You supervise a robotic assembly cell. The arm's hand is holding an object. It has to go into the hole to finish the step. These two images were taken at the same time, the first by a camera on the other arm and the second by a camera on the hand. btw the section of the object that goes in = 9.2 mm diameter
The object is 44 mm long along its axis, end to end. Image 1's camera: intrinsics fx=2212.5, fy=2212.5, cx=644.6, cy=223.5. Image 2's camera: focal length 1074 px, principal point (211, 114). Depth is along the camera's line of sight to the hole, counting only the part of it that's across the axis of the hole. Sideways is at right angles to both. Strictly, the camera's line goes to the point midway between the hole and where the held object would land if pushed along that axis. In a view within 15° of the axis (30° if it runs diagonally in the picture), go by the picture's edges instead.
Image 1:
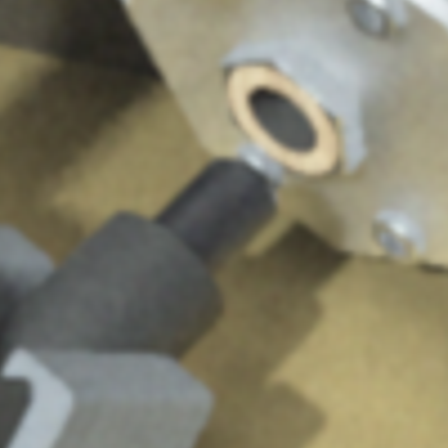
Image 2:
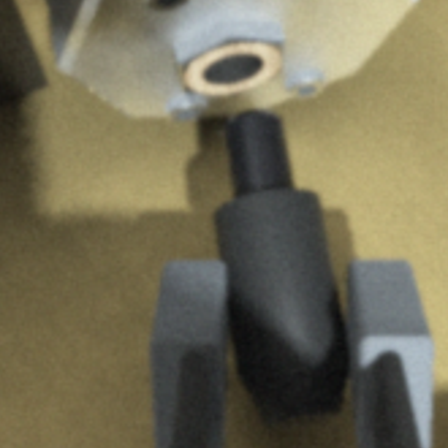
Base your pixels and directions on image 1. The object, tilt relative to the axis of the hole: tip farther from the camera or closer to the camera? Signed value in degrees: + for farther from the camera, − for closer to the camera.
-4.3
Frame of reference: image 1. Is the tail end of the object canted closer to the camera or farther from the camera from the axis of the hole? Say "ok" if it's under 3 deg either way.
Farther
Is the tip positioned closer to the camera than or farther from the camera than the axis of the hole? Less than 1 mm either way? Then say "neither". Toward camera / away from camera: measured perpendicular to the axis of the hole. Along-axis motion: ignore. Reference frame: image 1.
Farther
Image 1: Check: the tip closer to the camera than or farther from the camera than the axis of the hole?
Farther
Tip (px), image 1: (252, 180)
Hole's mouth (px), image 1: (282, 120)
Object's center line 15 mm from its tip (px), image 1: (159, 273)
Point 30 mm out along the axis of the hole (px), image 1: (103, 303)
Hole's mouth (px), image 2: (233, 69)
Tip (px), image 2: (251, 117)
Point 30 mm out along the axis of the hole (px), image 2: (279, 259)
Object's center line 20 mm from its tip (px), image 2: (273, 248)
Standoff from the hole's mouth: 7.2 mm
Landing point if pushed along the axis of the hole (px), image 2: (240, 75)
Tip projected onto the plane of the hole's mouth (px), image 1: (292, 139)
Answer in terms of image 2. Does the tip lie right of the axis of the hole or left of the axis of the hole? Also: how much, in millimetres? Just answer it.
0.8 mm right
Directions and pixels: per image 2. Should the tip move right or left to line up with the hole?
Left
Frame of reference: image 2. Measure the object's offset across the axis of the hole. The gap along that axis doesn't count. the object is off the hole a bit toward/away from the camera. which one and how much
away, 2.5 mm
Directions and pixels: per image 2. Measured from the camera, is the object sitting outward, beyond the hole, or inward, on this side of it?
Outward
